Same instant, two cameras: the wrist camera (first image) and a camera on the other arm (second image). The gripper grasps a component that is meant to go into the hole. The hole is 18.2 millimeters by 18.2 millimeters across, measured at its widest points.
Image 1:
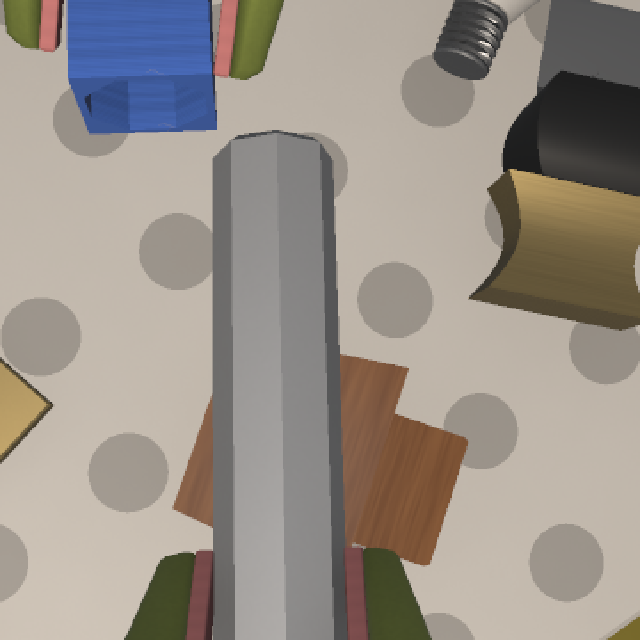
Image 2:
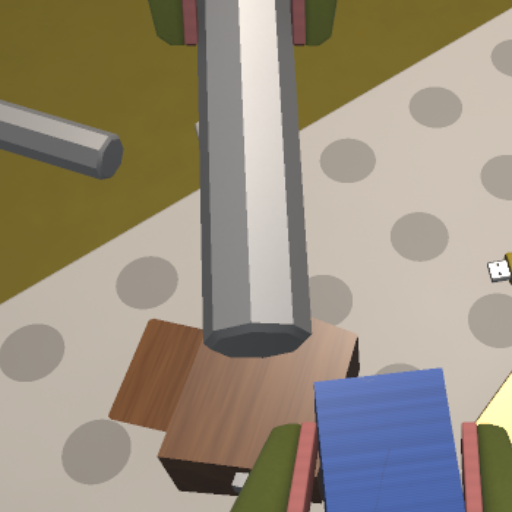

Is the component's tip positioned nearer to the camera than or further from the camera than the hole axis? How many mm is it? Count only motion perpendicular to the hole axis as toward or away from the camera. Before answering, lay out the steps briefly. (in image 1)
Image 1: tip at (272,152), hole at (147,105)
Image 2: tip at (258,345), hole at (375,393)
Let g be the gap along the axis, d the offset away from image 1's camera, and s the offset to the right in image 1
s ≈ 18.8 mm
In image 1 it looks 6.9 mm out along the axis: 0.91 g + 0.41 d - 0.02 s = 6.9
In image 2 it looks 10.6 mm out along the axis: 0.96 g - 0.28 d + 0.02 s = 10.6
Solving: g = 9.6 mm, d = -3.6 mm
Answer: 3.6 mm nearer
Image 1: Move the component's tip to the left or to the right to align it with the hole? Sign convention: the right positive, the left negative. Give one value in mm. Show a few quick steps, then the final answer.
Tip at (272,152), hole at (147,105)
Gap along the axis ≈ 9.7 mm
Pushed straight in, it lands at (269,92)
Its miss has a component of 122.9 px to the right
Scale that way ≈ 6.52 px/mm
Offset = 122.9 / 6.52 = 18.8 mm
Answer: -18.8
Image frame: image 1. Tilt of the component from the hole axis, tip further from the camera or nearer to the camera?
further
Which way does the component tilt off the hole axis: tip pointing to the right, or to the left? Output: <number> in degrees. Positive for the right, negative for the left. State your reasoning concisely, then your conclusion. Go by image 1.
Tip at (272,152)
50 mm back along its center line: (278,481)
If it were straight, that would be at (291,483)
The difference has a component of 13.4 px to the left
At about 7.07 px/mm, that's 13.4 / 7.07 = 1.9 mm
Its back end leans asin(1.9 / 50) = 2° that way, so its tip points to the right
Answer: 2
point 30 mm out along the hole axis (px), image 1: (153,293)
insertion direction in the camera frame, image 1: [-0.06, -0.98, 0.20]
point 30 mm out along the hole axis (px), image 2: (355,236)
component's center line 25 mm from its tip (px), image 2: (252,211)
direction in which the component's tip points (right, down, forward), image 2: [0.11, 0.93, -0.36]
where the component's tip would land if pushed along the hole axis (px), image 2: (262,400)
